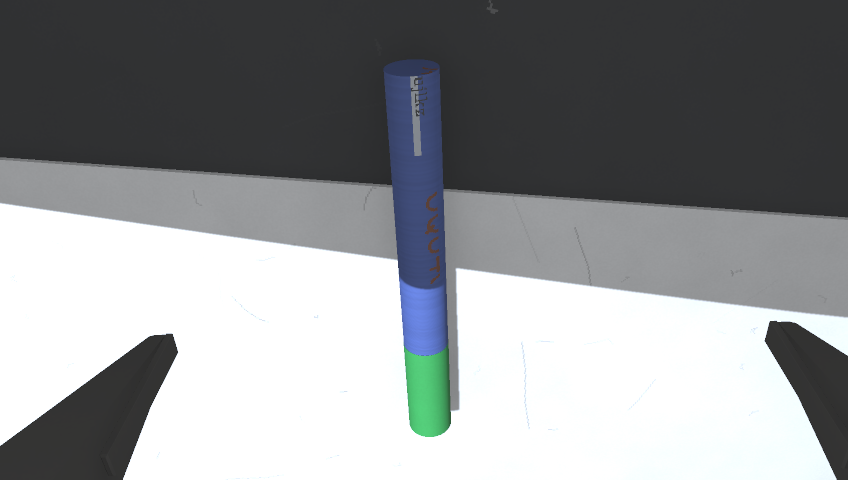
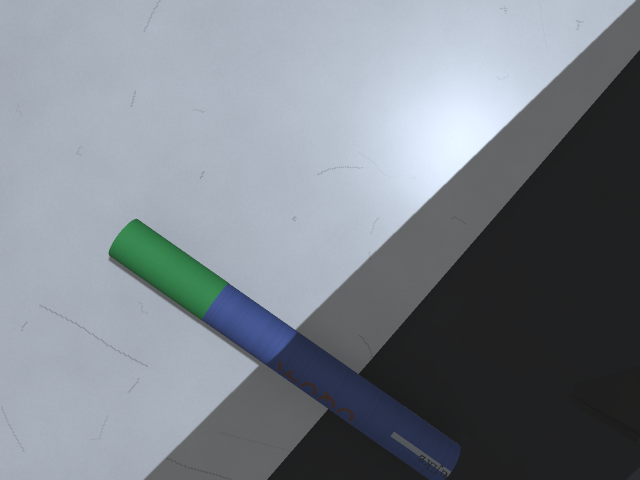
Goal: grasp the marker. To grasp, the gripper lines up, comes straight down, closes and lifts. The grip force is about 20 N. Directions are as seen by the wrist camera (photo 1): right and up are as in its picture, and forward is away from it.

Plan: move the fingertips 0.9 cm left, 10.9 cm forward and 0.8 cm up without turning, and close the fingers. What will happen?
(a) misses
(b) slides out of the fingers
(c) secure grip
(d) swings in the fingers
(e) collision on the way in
c

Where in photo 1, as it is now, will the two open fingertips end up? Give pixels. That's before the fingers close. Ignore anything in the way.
(262, 273) and (579, 265)

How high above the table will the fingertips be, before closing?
0.8 cm
